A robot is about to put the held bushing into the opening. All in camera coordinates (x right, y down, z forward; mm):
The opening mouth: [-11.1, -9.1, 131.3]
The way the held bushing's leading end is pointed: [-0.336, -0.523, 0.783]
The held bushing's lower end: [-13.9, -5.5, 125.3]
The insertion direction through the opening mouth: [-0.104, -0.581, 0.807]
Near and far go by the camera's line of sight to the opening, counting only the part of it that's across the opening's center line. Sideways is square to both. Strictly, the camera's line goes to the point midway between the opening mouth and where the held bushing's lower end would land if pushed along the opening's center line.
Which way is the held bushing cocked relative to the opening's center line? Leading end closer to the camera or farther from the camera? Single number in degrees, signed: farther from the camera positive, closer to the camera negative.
2

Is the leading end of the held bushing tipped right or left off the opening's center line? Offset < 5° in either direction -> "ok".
Left

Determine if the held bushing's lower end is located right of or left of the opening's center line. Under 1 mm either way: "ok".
Left

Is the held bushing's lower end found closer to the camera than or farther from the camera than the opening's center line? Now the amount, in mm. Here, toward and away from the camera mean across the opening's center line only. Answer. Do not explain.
0.5 mm closer
